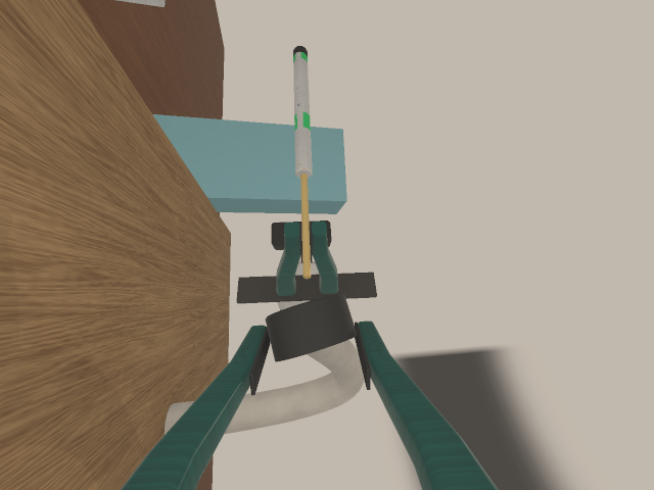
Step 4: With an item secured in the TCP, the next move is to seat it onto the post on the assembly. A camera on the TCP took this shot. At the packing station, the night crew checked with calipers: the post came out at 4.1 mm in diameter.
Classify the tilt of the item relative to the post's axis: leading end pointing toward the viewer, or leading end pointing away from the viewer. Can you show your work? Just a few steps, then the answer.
If it were straight, the item would be seen about 82° from end-on
It's seen about 85° from end-on
Its tail end leans 85 - 82 = 3° away from the viewer, so its leading end points toward the viewer
Answer: Toward
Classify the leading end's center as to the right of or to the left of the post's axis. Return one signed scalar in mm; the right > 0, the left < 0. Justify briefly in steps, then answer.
Leading end at x=305, y=306, post at x=307, y=278
Gap along the axis ≈ 14.0 mm
Pushed straight on, it lands at x=304, y=279
Its miss has a component of 2.3 px to the left
Scale that way ≈ 1.92 px/mm
Offset = 2.3 / 1.92 = 1.2 mm
Answer: -1.2
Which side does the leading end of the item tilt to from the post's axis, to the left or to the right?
Left
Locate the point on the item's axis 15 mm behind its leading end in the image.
x=313, y=335
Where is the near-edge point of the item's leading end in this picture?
x=305, y=301
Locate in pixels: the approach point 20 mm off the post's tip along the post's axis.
x=308, y=317
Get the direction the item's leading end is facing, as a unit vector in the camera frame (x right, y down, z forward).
[-0.29, -0.92, 0.26]
